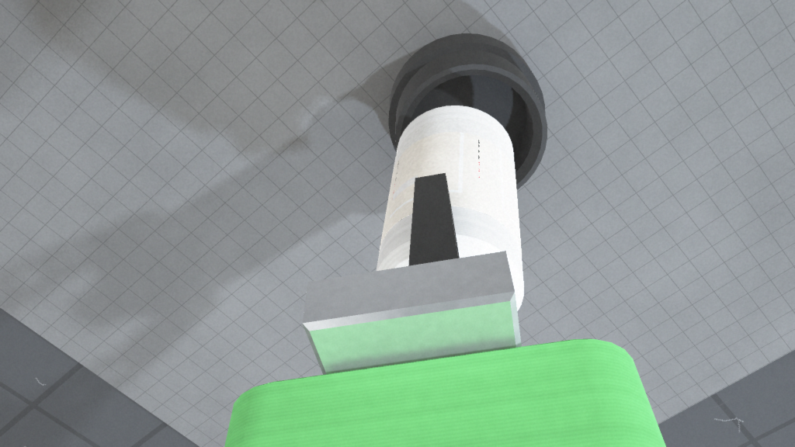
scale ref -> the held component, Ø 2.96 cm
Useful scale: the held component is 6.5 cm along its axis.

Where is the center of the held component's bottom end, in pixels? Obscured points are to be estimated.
[454, 153]

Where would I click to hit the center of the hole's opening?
[471, 139]

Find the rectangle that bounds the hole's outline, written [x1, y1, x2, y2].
[408, 77, 534, 195]

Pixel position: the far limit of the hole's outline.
[482, 194]

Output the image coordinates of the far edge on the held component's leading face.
[464, 192]

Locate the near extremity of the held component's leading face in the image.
[444, 109]

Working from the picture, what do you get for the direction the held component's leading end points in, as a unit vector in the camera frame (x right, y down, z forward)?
[0.09, -0.63, 0.77]

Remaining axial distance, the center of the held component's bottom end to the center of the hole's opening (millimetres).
4.7 mm

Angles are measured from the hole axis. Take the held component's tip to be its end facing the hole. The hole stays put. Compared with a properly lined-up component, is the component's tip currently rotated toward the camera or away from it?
The tip is rotated 8° toward the camera.

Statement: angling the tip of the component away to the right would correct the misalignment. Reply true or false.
false

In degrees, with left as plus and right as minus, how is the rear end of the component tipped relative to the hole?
+7°

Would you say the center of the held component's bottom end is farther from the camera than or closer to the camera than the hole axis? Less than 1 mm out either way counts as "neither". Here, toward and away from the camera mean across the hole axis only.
neither
